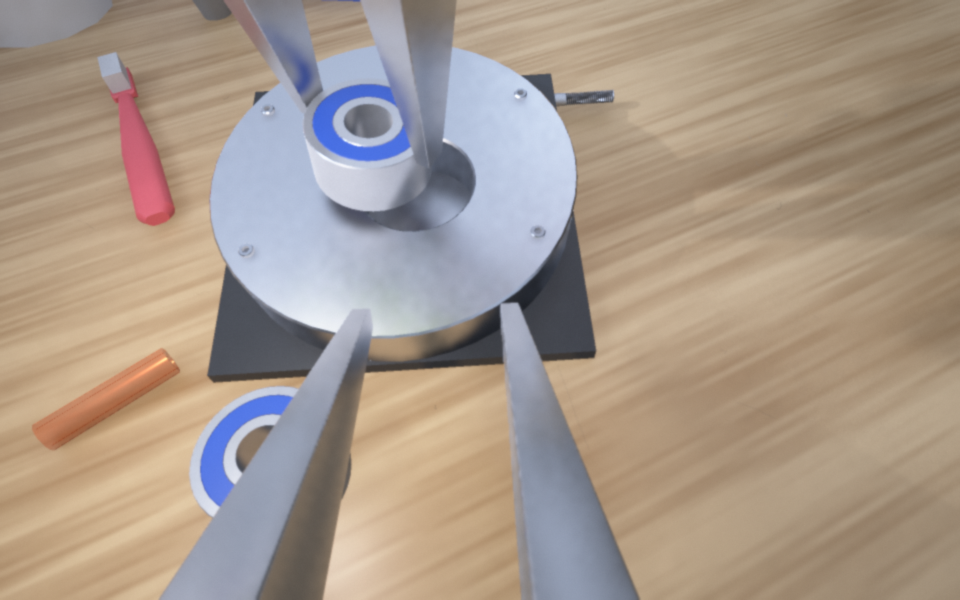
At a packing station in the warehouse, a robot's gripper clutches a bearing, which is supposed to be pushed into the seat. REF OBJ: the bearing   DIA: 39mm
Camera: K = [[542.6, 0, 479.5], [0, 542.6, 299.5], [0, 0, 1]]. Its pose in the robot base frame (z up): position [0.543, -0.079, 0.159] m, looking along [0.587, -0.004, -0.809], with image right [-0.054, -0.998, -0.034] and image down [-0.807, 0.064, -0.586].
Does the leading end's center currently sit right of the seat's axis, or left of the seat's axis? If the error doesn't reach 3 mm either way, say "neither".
left

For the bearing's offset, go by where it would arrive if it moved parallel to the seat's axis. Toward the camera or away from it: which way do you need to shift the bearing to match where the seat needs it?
Toward

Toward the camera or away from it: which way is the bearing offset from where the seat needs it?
Away

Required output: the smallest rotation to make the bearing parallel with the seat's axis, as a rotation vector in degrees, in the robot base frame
[-6, -3, -1]

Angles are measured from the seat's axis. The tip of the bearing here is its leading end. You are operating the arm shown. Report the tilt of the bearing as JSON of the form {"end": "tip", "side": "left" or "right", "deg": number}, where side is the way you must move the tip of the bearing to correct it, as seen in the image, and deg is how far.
{"end": "tip", "side": "right", "deg": 7}

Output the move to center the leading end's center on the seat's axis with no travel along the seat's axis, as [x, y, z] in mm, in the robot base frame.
[-4.0, -13.4, -0.7]
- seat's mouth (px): (415, 180)
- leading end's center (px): (373, 165)
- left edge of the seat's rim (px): (357, 194)
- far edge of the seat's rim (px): (403, 137)
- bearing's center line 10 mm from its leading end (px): (371, 143)
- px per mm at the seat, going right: 3.0
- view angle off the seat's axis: 39 degrees
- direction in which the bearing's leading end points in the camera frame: [-0.09, 0.49, 0.87]
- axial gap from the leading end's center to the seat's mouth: 4.4 mm
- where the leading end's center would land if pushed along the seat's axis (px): (376, 173)
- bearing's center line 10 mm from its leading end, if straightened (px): (367, 144)
